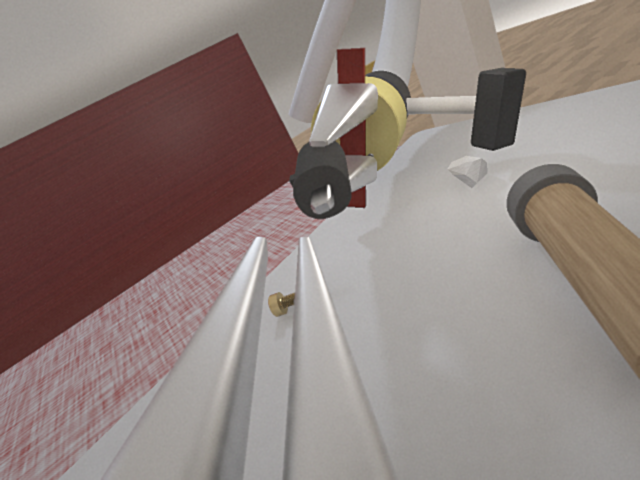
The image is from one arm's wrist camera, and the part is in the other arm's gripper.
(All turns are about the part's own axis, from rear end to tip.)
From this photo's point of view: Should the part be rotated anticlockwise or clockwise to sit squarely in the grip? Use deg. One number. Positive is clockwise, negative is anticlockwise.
22

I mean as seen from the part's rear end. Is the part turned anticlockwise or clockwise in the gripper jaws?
Clockwise
